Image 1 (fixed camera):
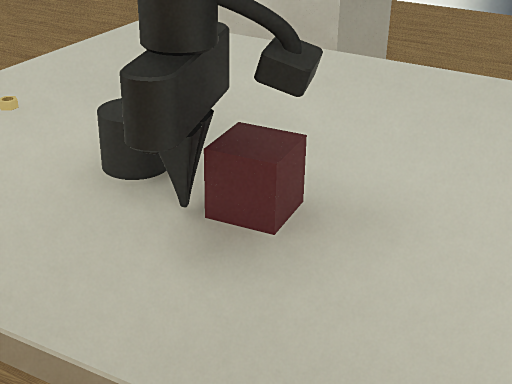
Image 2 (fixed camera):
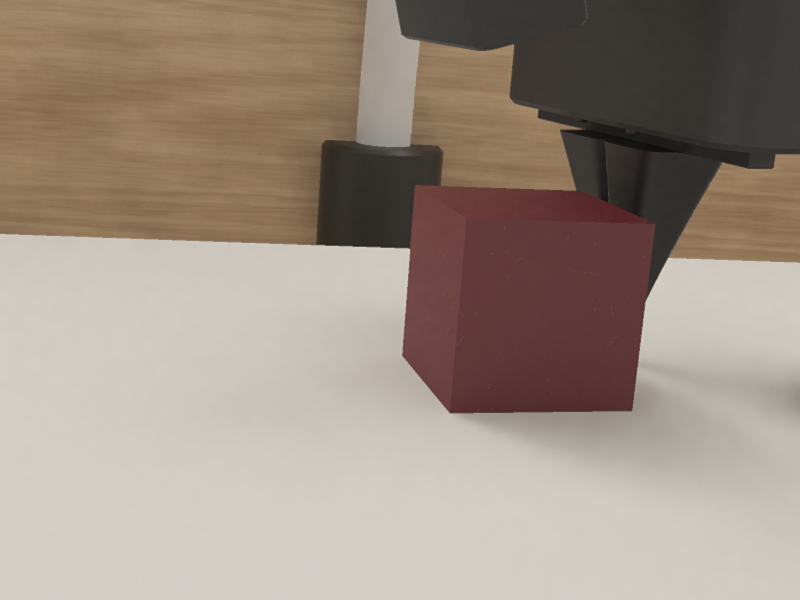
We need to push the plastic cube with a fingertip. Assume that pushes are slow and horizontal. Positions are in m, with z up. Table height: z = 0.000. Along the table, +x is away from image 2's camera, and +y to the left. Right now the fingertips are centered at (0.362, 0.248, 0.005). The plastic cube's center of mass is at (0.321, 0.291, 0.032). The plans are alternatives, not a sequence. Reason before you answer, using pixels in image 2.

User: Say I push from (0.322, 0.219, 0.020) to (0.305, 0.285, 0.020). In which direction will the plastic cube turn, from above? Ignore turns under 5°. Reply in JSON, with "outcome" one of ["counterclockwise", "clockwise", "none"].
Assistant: Center of mass: (520, 294)
Path: (722, 340) to (538, 340)
Looking along the push, its line passes 0.017 m left of the center of mass.
Pushing on the left turns it clockwise.
Answer: {"outcome": "clockwise"}

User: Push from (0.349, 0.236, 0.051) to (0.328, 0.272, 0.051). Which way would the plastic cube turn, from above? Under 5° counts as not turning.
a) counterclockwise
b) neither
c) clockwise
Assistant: Center of mass: (520, 294)
Path: (670, 235) to (579, 239)
Looking along the push, its line passes 0.003 m left of the center of mass.
That leaves almost no lever to turn it.
Answer: b
